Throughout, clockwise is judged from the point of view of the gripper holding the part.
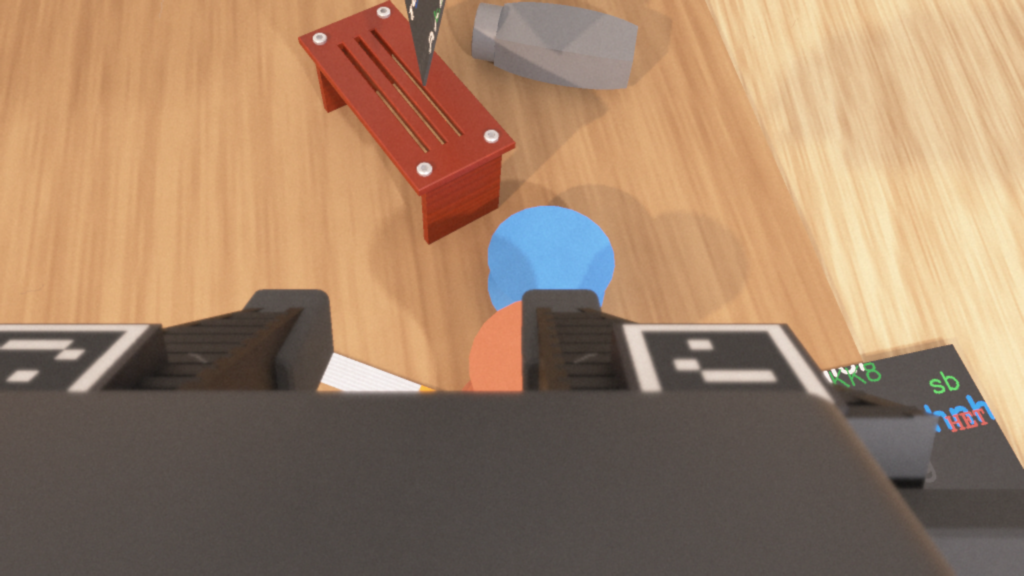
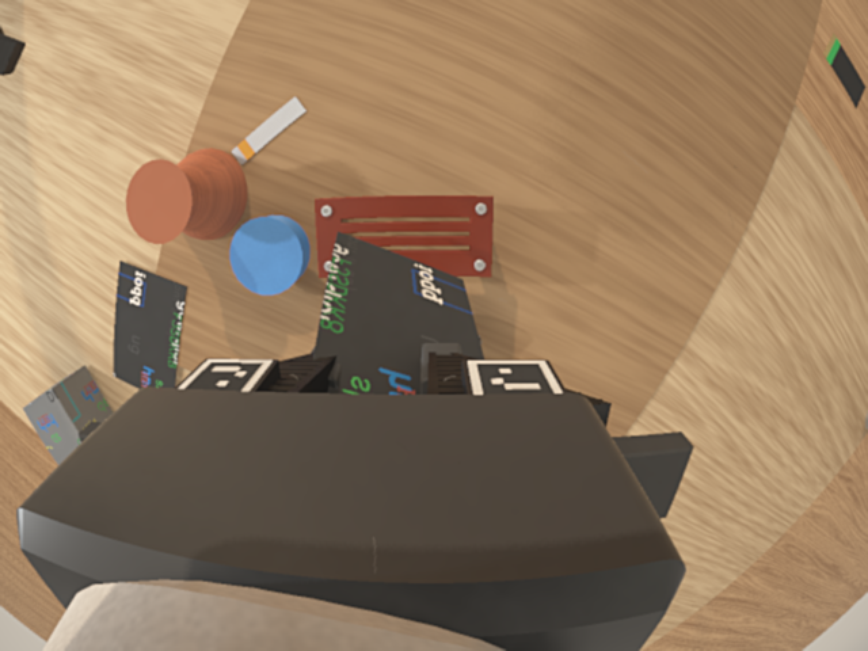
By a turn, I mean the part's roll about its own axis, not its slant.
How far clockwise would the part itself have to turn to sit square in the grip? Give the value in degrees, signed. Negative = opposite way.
-27.1

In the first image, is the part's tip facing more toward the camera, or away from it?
Away

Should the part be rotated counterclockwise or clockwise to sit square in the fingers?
Counterclockwise
